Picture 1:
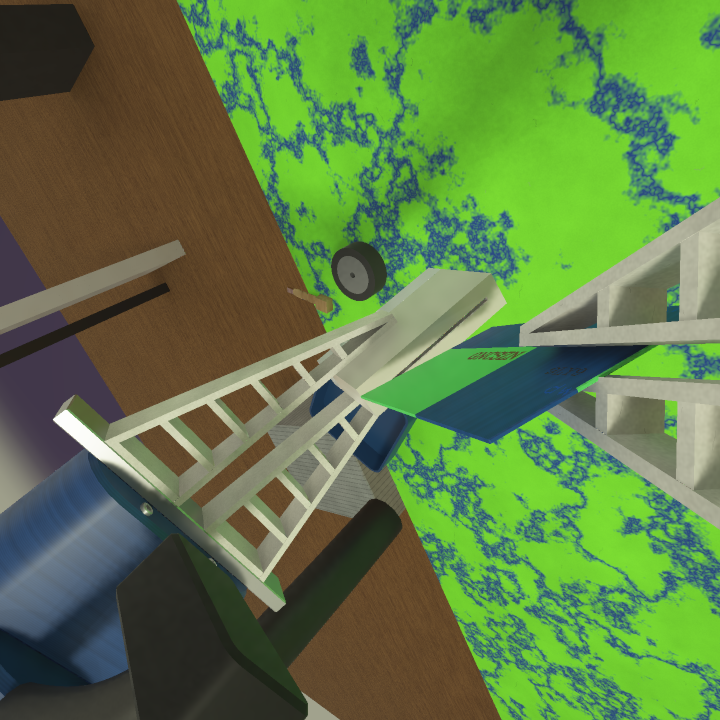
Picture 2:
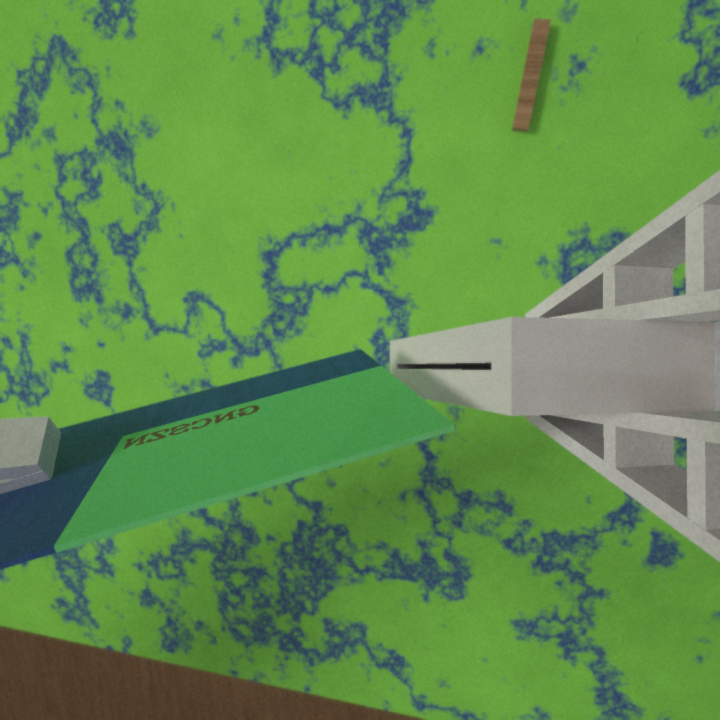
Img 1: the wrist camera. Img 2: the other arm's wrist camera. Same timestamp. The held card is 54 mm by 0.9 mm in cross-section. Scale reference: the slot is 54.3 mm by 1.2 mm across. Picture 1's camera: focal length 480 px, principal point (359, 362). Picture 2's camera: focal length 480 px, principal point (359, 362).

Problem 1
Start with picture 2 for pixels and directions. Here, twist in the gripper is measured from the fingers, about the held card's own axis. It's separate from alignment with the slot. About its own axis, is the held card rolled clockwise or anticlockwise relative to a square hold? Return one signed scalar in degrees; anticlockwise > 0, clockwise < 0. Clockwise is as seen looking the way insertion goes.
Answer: 27
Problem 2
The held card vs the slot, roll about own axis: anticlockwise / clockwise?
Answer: Clockwise
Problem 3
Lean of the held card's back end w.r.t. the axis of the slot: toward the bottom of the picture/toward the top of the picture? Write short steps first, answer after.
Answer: Tip at (395, 378)
50 mm back along its center line: (124, 453)
If it were straight, that would be at (113, 379)
The difference has a component of 74.8 px toward the bottom of the picture
At about 5.83 px/mm, that's 74.8 / 5.83 = 12.8 mm
Its back end leans asin(12.8 / 50) = 15° that way, so its tip points toward the top of the picture
Answer: Down
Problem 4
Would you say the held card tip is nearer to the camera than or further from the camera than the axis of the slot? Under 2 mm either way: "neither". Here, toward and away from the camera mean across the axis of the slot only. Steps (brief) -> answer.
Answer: Picture 2: tip at (395, 378), slot at (431, 366)
Picture 1: tip at (428, 361), slot at (434, 344)
Let g be the gap along the axis, d the offset away from picture 2's camera, and s the offset downward in picture 2
s ≈ 2.3 mm
In picture 2 it looks 6.7 mm out along the axis: 0.94 g + 0.34 d = 6.7
In picture 1 it looks 6.3 mm across the axis (down is positive): -0.84 d - 0.54 s = 6.3
Solving: g = 10.4 mm, d = -9.0 mm
Answer: Nearer
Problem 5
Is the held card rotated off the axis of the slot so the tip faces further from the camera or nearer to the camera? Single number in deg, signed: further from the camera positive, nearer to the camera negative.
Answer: -1
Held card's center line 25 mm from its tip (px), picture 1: (460, 362)
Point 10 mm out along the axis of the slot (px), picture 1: (449, 349)
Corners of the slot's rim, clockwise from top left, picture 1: (381, 388), (484, 299), (485, 302), (383, 391)
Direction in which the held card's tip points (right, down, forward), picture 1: [-0.24, -0.01, 0.97]
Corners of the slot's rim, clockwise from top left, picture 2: (397, 364), (487, 362), (487, 370), (397, 368)
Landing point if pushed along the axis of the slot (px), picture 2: (447, 377)
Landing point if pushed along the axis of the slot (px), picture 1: (414, 355)
